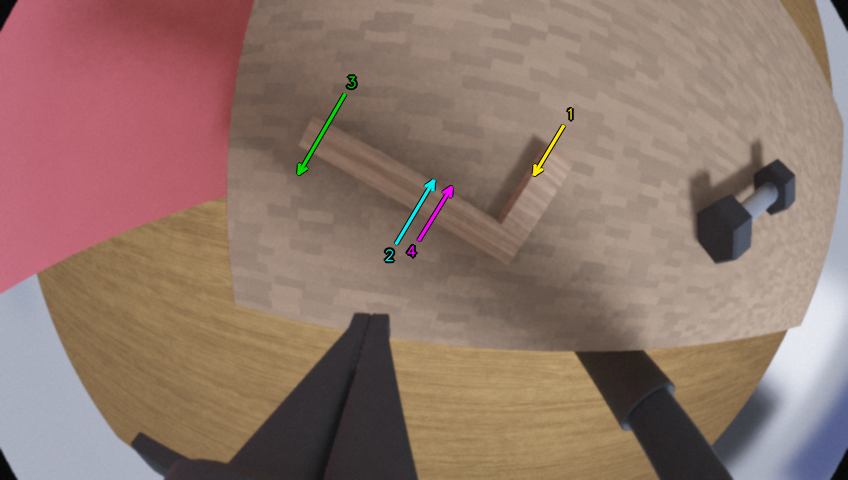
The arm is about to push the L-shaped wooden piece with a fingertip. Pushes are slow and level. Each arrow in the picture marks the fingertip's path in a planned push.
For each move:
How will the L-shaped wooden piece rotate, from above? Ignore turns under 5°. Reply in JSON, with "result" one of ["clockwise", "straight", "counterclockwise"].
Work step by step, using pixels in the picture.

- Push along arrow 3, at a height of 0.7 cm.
Center of mass: (449, 189)
Path: (344, 94) to (298, 173)
Looking along the push, its line passes 9.2 cm right of the center of mass.
Pushing on the right turns it counterclockwise.
Answer: {"result": "counterclockwise"}
